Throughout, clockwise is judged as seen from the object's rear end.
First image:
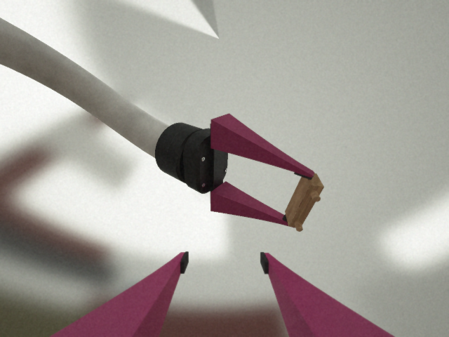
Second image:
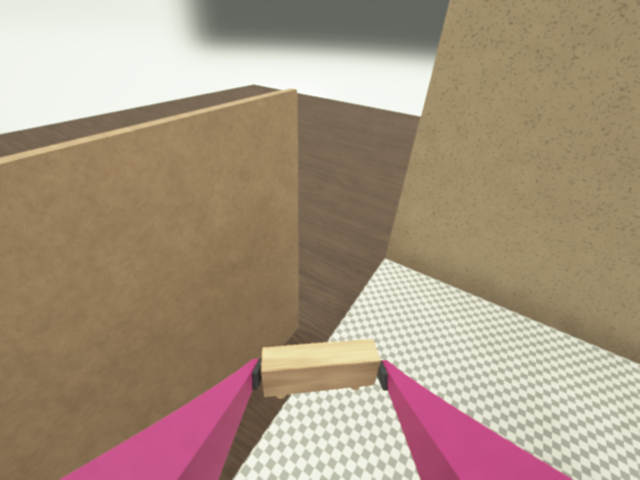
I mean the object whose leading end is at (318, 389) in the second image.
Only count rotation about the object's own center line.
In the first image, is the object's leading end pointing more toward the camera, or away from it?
toward

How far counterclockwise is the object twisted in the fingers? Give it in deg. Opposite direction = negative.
8
